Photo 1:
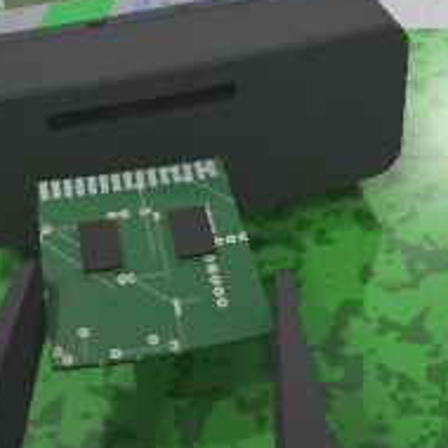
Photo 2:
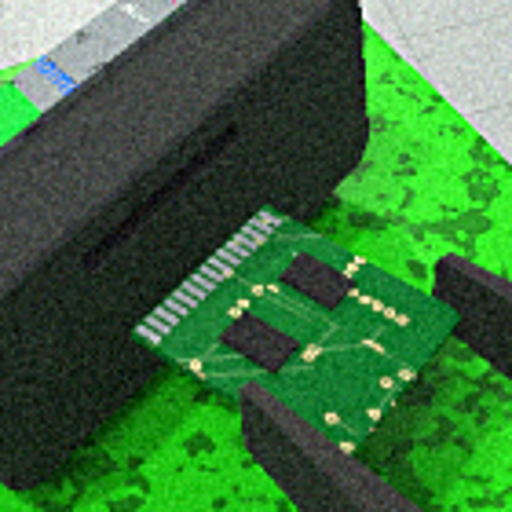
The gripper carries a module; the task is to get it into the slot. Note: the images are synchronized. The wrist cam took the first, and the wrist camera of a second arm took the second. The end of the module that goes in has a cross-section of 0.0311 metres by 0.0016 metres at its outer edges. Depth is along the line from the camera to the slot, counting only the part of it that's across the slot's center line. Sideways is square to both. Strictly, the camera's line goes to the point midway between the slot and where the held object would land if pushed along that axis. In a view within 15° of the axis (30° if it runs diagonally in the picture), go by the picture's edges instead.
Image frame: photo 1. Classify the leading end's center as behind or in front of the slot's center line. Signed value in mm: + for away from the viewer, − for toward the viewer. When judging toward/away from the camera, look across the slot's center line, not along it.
6

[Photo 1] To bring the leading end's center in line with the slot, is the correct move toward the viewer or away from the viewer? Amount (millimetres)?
toward, 6 mm
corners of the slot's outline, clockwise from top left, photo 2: x=83, y=257, x=236, y=120, x=239, y=139, x=88, y=276
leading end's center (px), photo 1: x=129, y=173
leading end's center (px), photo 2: x=200, y=267
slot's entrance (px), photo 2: x=165, y=195
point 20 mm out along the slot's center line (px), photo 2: x=276, y=251
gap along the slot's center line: 9 mm
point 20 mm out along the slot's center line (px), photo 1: x=155, y=188
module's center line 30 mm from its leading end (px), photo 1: x=161, y=332
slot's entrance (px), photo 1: x=142, y=110
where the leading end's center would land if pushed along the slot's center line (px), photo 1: x=125, y=140

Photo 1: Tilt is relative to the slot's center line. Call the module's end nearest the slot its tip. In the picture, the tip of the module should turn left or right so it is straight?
right

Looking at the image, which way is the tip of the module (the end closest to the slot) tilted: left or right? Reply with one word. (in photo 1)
left

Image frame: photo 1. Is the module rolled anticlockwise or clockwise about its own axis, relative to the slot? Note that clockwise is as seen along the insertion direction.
clockwise

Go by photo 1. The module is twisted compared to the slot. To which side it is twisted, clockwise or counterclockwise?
Clockwise
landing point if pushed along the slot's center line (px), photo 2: x=153, y=242
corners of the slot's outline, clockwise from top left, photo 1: x=45, y=116, x=235, y=83, x=236, y=101, x=51, y=133

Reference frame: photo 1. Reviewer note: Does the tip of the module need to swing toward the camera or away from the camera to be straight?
The tip needs to swing 9° away from the camera.

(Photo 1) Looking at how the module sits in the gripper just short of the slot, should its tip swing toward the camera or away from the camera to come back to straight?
Its tip should swing 9° away from the camera.

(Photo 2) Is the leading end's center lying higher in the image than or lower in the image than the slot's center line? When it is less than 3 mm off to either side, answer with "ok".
lower

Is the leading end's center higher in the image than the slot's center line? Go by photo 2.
no
